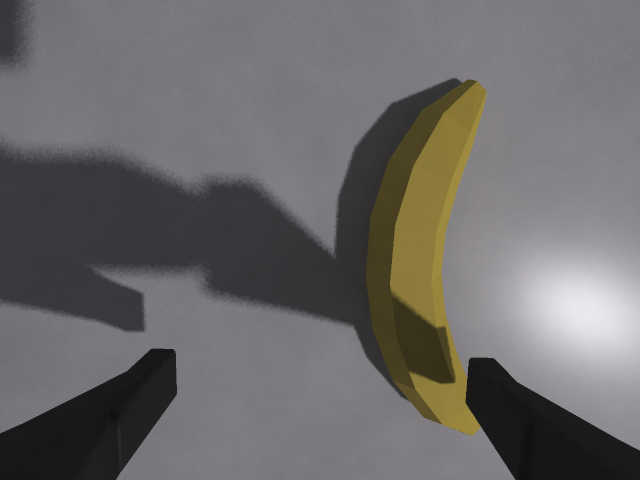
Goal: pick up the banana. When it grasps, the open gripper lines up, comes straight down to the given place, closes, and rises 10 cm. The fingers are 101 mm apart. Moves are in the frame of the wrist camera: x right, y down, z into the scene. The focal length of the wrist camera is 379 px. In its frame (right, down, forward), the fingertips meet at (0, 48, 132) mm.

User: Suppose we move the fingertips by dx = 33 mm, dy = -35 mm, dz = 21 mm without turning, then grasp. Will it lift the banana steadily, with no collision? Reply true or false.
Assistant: true
